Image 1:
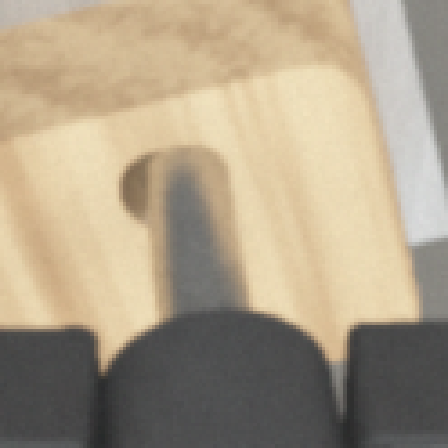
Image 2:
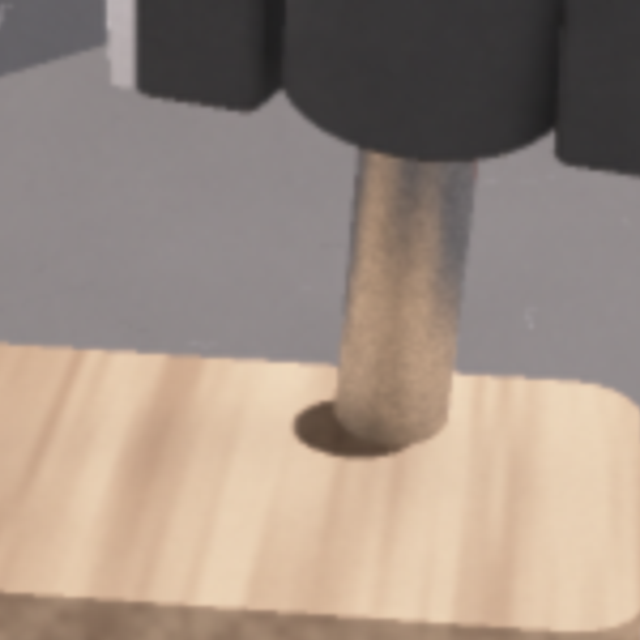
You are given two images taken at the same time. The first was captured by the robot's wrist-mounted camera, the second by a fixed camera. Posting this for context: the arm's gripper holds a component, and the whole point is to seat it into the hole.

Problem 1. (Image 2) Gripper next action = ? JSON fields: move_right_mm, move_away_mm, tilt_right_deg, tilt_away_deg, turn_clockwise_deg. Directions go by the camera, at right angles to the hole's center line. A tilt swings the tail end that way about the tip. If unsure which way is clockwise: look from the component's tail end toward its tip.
{"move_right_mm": -2.6, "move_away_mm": -1.4, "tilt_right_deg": -3, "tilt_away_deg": 9, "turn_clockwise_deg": 0}
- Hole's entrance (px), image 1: (166, 191)
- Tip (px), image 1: (186, 177)
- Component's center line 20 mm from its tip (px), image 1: (205, 318)
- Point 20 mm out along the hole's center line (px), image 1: (162, 311)
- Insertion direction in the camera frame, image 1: [-0.02, -0.58, 0.81]
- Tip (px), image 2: (391, 410)
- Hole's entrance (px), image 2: (356, 427)
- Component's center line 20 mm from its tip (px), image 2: (414, 191)
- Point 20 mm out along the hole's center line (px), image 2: (365, 188)
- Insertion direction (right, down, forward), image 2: [-0.04, 0.92, 0.40]
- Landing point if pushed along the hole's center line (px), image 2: (390, 420)
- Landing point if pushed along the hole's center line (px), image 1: (186, 173)
